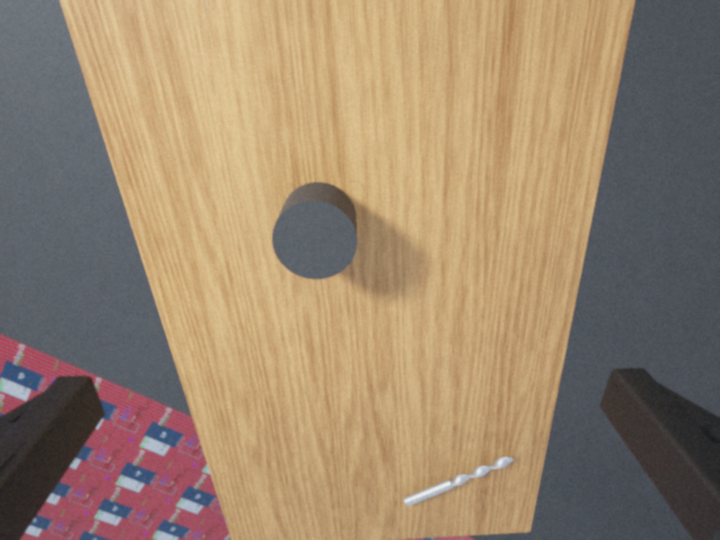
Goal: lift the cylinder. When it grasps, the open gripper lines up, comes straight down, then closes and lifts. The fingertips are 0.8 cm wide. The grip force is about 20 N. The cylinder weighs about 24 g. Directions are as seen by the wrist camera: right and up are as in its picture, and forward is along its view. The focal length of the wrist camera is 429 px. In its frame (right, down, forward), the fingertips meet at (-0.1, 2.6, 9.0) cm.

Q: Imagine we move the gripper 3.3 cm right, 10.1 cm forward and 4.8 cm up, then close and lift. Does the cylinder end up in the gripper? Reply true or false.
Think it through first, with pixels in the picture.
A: Open fingertips: (311, 220) and (548, 218)
Their height above the table: 0.9 cm
Way in: a finger hits the cylinder at (305, 224).
Answer: false
